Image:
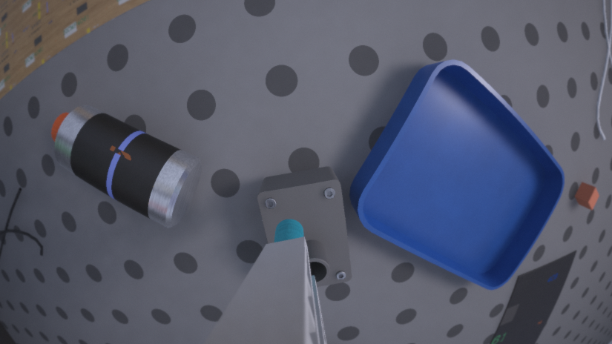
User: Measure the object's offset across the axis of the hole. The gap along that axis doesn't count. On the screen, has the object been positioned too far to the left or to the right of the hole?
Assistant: It has been positioned too far to the left.
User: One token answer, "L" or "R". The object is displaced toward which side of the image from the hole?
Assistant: L
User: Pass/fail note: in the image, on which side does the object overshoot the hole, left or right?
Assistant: Left
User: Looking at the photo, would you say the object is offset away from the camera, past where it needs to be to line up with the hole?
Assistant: No
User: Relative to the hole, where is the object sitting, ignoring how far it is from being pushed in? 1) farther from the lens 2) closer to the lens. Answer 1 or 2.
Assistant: 2
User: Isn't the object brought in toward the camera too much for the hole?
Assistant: Yes
